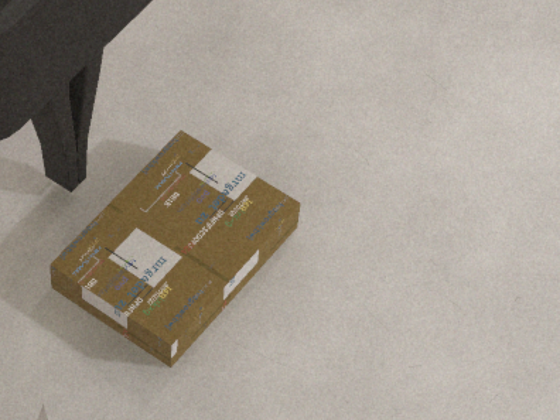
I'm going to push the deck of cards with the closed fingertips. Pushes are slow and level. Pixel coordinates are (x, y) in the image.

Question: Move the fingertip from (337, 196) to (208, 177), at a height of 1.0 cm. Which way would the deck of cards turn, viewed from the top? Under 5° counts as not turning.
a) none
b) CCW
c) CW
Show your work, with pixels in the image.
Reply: In the image, it goes mostly left.
The center of mass is at (175, 245).
The push's line passes above the center of mass.
Pushing left, above the center of mass, turns it counterclockwise.
Answer: b
